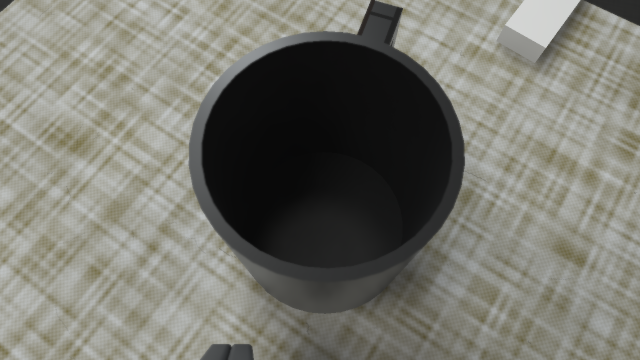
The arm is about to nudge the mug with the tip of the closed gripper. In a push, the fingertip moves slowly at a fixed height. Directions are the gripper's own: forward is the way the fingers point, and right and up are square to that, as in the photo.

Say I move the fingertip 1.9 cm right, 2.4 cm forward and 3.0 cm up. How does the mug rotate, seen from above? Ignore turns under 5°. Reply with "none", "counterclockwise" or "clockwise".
none

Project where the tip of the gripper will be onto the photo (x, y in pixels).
(296, 228)

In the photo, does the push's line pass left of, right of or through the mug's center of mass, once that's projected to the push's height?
Through it
